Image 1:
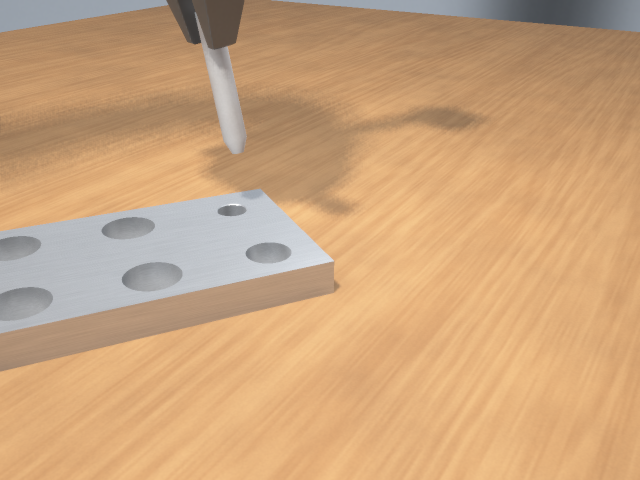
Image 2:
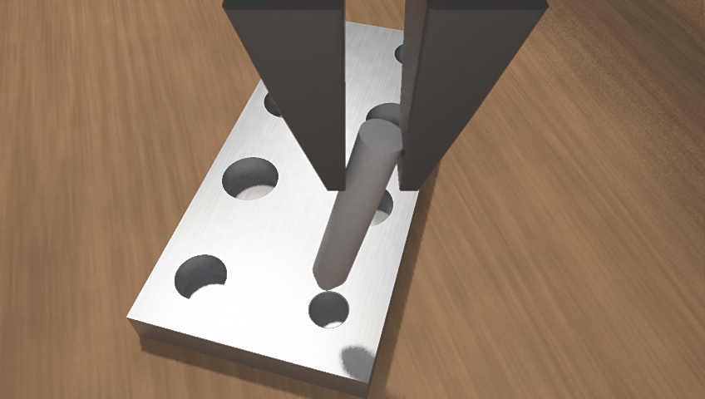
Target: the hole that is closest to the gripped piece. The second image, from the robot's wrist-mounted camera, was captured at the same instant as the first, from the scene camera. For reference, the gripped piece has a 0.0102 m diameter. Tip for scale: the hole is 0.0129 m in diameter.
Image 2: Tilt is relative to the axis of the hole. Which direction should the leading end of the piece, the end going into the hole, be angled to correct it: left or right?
right

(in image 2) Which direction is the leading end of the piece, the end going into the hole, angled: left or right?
left

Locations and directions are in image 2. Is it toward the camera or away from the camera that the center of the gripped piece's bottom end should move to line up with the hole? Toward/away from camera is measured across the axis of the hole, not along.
Away

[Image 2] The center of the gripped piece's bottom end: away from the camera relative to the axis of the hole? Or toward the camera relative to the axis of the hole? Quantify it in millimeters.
Toward, 4.8 mm

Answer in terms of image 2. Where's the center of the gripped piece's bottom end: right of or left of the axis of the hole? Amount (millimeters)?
Left, 0.4 mm

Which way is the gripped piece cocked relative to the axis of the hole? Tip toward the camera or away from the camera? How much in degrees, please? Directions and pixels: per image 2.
Toward, 1.5°

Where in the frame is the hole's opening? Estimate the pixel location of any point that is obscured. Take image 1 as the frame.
(231, 209)

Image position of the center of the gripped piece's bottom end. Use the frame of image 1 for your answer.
(238, 152)

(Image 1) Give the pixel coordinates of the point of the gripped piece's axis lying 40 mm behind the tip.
(217, 58)

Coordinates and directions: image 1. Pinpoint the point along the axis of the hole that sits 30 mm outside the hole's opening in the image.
(228, 145)

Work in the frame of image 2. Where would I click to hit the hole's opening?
(328, 309)

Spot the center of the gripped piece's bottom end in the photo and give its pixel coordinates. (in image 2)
(325, 283)

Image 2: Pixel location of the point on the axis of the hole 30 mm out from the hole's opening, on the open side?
(325, 260)

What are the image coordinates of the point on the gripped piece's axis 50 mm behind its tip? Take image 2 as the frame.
(370, 165)

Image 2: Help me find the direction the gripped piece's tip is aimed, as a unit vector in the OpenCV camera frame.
[-0.23, 0.63, 0.74]

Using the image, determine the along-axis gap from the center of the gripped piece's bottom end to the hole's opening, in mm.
25.7 mm

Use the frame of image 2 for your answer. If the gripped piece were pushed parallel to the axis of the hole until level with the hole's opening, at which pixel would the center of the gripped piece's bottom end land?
(328, 323)

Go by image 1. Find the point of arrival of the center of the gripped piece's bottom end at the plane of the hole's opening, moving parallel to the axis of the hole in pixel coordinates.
(240, 207)

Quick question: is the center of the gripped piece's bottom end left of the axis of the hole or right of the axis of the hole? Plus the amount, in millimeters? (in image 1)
Right, 4.1 mm

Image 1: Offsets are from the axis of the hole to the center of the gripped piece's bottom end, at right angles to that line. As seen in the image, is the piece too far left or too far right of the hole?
Too far right
